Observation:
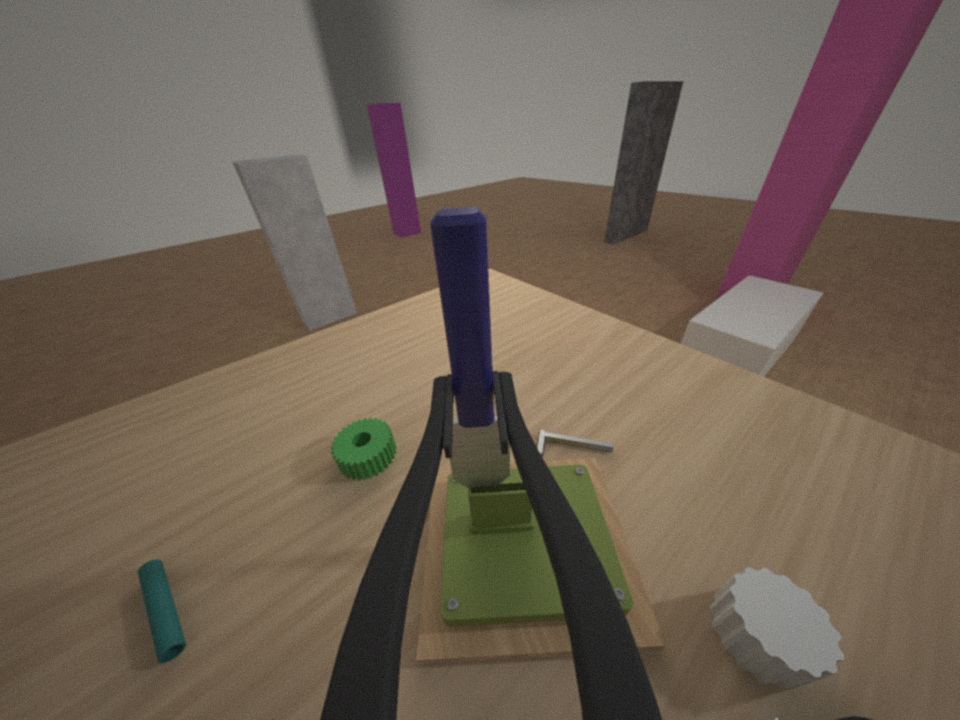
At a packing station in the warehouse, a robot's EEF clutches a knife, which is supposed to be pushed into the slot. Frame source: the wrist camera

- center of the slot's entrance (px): [500, 487]
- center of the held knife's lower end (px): [482, 485]
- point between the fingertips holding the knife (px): [472, 378]
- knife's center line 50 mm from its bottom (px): [475, 411]
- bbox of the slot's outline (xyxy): [470, 482, 530, 493]
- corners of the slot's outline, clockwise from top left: [470, 485], [529, 482], [530, 489], [470, 493]
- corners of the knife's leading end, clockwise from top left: [466, 485], [498, 483], [498, 485], [466, 487]
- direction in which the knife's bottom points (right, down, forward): [0.06, 0.80, 0.60]
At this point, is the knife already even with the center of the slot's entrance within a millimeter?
yes
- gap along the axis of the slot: 0.1 mm
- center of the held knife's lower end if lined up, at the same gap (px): [500, 487]
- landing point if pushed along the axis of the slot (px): [482, 485]
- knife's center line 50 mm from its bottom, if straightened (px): [475, 411]
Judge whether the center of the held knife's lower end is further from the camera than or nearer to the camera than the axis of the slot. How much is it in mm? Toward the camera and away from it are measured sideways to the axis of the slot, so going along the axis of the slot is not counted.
further, 1.7 mm
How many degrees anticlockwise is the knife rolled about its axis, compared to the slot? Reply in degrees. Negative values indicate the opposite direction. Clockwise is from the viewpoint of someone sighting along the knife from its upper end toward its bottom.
1
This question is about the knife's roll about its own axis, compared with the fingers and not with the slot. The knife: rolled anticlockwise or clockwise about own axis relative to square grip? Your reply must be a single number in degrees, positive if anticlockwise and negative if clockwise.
0
